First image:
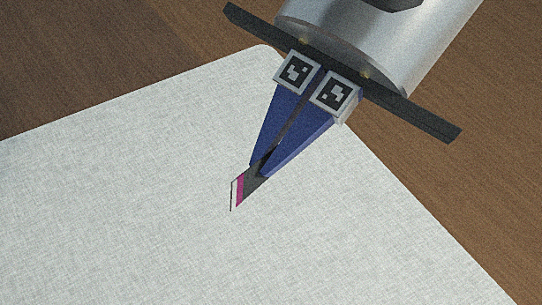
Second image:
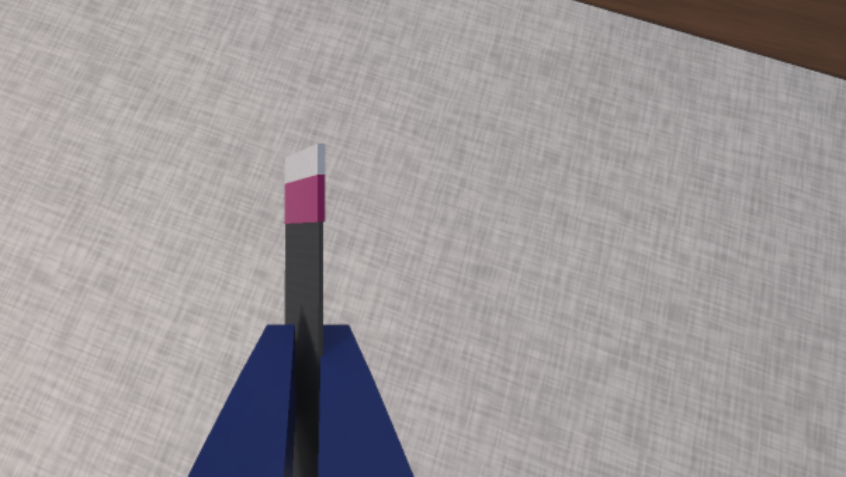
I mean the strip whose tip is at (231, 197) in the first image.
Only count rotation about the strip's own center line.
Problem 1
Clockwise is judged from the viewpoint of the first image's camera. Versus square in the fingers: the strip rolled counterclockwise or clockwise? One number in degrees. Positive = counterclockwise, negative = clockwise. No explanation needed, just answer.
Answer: 17
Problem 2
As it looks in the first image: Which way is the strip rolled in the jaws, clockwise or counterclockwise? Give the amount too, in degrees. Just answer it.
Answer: 17° counterclockwise
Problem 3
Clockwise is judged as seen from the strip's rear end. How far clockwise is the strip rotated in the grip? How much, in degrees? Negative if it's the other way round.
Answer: 17
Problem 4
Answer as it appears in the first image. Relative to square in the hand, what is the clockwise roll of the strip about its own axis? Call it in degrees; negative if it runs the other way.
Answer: -17
